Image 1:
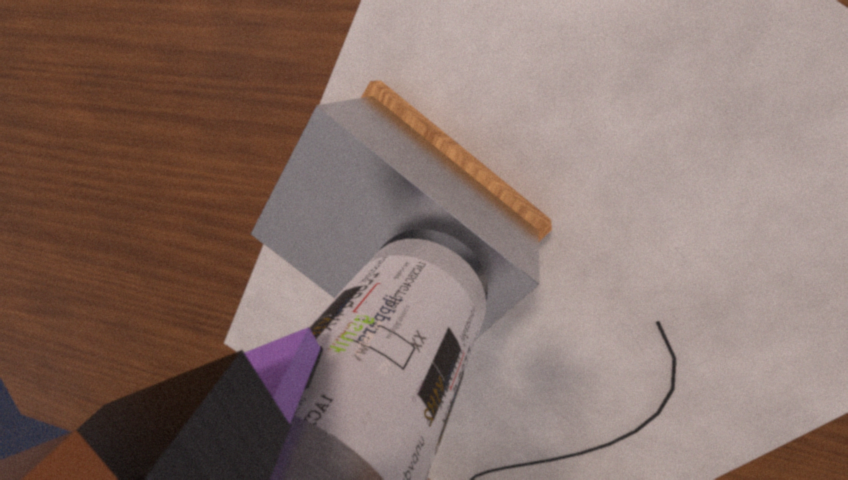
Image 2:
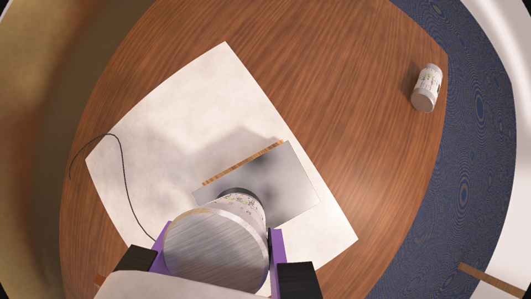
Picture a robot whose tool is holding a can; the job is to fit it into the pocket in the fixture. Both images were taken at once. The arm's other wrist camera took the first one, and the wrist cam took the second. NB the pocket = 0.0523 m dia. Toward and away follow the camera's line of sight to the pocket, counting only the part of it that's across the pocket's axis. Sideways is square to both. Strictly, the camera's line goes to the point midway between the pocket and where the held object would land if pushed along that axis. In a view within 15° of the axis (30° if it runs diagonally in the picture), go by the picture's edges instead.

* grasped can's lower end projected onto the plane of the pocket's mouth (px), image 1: [431, 279]
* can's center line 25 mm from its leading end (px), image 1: [401, 331]
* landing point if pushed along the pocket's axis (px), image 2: [239, 215]
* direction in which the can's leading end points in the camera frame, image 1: [0.35, -0.45, 0.82]
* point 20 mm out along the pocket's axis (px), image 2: [235, 219]
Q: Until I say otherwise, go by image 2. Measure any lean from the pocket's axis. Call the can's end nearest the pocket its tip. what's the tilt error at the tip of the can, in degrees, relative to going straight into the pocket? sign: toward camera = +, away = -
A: -6°
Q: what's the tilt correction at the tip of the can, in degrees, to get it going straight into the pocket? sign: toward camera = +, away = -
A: +6°
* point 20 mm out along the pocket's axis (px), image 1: [415, 310]
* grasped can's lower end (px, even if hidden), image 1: [425, 292]
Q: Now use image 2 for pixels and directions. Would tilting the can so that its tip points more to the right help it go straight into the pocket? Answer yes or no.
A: no
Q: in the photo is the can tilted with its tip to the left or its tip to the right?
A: right
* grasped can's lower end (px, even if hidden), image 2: [238, 218]
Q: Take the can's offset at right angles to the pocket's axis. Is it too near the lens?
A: No
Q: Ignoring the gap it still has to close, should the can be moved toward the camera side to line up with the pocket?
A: Yes
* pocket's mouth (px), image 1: [428, 284]
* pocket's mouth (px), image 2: [237, 212]
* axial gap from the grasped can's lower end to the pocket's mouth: 10 mm
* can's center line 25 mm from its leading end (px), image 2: [234, 224]
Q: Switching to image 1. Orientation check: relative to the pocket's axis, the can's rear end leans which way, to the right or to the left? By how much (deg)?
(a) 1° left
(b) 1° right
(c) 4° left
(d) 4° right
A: c
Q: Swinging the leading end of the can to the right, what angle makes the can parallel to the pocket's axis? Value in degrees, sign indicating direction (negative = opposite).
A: -4
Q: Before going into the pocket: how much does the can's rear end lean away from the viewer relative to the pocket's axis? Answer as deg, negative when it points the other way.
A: +6
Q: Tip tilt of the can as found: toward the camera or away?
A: As found, the tip is tilted 6° toward the camera.
